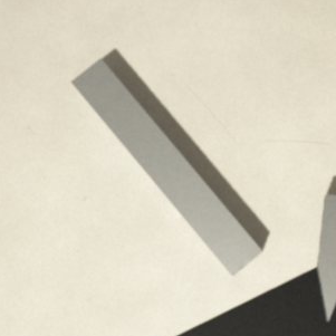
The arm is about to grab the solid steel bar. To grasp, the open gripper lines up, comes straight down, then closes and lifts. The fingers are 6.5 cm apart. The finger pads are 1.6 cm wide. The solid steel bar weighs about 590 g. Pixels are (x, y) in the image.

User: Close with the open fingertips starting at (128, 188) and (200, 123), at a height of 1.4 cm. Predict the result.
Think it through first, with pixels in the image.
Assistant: Way in: clear.
The fingers overlap it by 0.4 cm from their tips.
Width at the pads: 2.6 cm
Once gripped, the pads press on it head-on.
Weight: about 590 g
Center of mass: (167, 167), 0.6 cm horizontally from the middle of where it's gripped
The pads can hold that.
Answer: It's held firmly, and lifts cleanly.
